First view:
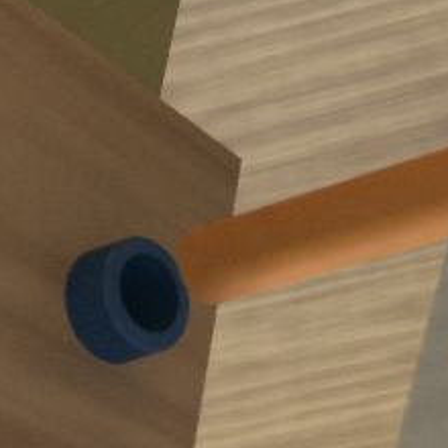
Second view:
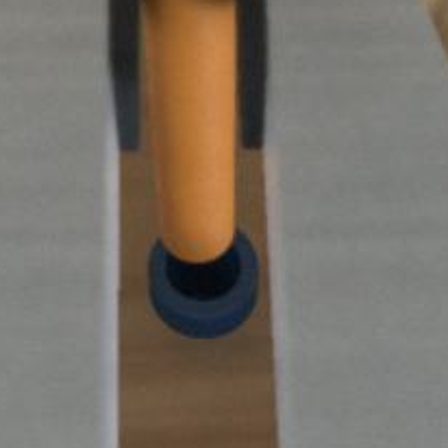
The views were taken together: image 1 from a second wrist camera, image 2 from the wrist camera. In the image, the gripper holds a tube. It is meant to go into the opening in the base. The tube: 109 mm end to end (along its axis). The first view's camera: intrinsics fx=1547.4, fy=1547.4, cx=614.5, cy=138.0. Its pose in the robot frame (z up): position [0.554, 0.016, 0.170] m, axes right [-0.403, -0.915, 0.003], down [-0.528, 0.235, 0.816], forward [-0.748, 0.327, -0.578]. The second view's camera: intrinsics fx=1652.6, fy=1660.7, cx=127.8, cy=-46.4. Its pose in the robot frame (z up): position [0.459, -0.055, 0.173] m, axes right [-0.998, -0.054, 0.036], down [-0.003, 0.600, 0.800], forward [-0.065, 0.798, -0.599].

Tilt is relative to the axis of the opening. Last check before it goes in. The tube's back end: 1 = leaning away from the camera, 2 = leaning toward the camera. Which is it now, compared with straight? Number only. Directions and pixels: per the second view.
2

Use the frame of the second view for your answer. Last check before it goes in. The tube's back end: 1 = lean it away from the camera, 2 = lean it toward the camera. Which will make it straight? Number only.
1
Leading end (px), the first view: (206, 266)
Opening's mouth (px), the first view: (149, 292)
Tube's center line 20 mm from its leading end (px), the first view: (352, 221)
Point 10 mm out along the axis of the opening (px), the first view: (219, 270)
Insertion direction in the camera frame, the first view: [-0.87, 0.29, 0.40]
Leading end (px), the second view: (196, 227)
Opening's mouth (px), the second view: (203, 265)
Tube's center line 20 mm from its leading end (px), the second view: (193, 144)
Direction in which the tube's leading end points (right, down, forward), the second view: [0.05, 0.57, 0.82]
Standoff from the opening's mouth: 8.5 mm
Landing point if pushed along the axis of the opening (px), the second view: (197, 261)
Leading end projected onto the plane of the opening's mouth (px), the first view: (147, 285)

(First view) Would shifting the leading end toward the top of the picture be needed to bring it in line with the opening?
No

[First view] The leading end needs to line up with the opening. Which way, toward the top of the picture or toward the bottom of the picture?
Down

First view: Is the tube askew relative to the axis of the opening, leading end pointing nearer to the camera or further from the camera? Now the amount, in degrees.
Further, 1.3°
